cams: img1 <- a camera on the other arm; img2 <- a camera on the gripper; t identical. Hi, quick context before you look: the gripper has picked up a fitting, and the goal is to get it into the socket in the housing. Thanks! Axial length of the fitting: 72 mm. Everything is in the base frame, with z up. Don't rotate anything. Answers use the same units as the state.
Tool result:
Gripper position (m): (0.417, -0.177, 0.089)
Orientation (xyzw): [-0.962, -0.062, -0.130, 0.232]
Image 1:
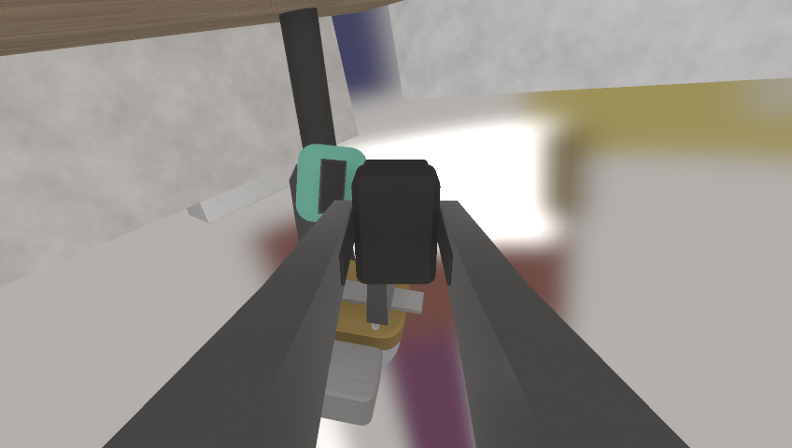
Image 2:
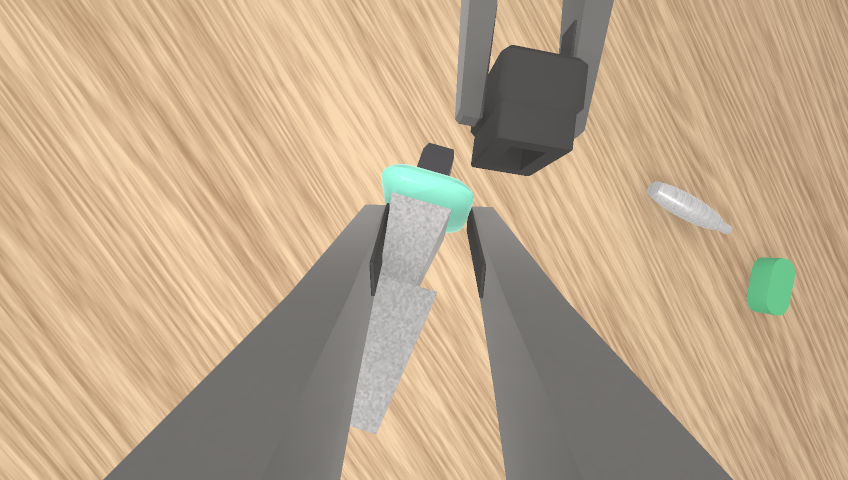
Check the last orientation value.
[-0.962, -0.062, -0.130, 0.232]

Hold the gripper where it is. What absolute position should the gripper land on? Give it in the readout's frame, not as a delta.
(0.417, -0.177, 0.089)
